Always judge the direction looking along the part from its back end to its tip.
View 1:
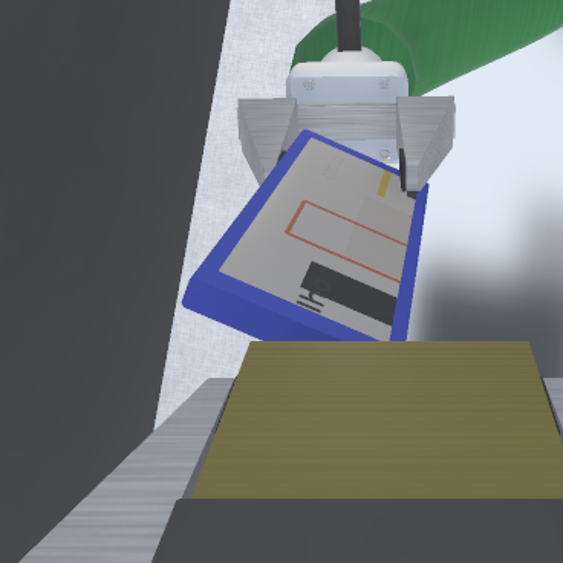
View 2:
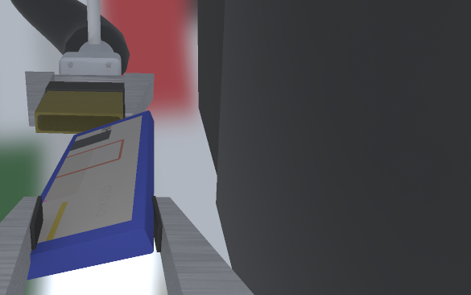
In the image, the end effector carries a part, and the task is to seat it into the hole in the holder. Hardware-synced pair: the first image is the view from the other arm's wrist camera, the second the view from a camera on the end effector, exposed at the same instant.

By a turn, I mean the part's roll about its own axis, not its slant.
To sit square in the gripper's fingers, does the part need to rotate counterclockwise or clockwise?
clockwise

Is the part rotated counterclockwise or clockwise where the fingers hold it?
counterclockwise

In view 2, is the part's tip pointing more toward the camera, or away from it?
away
